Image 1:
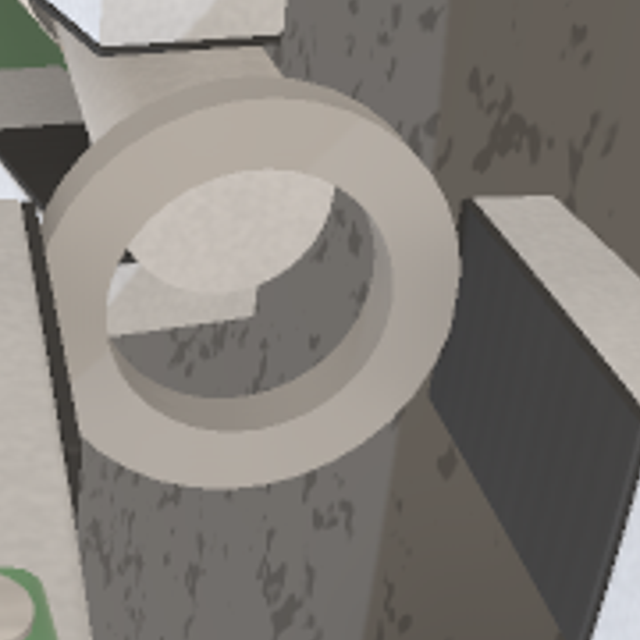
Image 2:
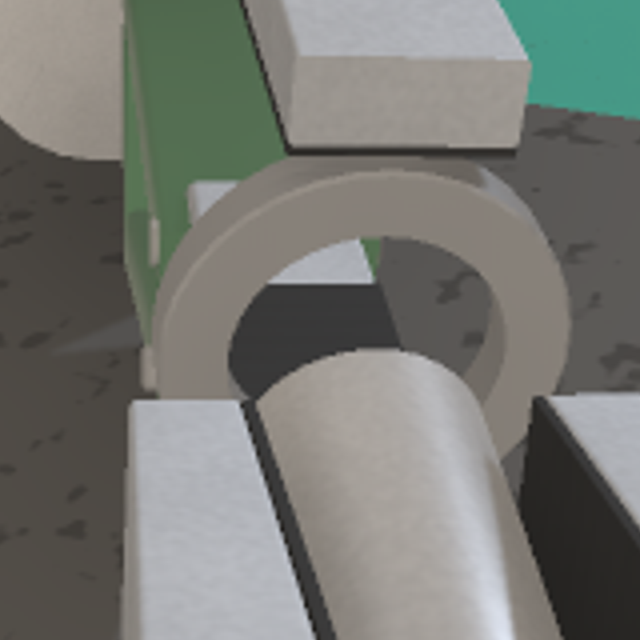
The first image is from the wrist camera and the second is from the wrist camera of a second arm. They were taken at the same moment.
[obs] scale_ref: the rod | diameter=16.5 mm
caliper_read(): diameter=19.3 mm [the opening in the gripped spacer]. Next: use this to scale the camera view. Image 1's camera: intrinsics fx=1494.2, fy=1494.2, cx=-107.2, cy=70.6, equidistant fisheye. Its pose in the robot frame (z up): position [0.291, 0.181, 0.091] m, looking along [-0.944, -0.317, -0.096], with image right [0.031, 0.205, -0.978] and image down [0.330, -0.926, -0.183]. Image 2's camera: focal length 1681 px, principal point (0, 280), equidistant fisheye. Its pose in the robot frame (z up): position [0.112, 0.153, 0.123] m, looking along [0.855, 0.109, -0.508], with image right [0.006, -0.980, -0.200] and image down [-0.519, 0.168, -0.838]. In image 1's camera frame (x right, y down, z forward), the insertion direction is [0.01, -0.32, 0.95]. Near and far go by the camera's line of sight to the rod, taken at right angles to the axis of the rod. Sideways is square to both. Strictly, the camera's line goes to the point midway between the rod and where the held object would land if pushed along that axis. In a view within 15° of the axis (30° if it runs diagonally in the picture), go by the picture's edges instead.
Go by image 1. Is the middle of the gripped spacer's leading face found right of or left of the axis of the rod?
left
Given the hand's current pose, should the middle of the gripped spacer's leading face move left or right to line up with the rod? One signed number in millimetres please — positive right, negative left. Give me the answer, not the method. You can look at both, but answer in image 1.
1.7
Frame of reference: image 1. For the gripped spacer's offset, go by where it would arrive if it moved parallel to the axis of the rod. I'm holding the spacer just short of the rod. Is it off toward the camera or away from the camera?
It's off away from the camera.
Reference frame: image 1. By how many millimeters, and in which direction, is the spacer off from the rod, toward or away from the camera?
1.6 mm away from the camera
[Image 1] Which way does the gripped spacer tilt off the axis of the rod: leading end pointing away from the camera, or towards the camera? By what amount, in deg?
towards, 1°
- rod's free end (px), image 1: (225, 192)
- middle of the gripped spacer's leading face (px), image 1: (238, 276)
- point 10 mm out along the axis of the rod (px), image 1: (254, 252)
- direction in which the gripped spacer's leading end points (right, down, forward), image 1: [0.00, -0.33, 0.95]
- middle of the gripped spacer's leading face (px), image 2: (368, 359)
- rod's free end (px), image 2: (358, 455)
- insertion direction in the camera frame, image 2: [0.00, 0.55, -0.83]
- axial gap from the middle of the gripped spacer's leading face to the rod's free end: 9.2 mm
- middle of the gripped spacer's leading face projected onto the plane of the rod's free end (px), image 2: (394, 445)
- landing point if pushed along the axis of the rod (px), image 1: (213, 219)
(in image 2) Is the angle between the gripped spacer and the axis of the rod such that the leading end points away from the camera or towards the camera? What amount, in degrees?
towards, 1°
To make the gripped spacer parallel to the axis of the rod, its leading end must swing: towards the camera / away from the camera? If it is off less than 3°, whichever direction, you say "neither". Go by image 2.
neither
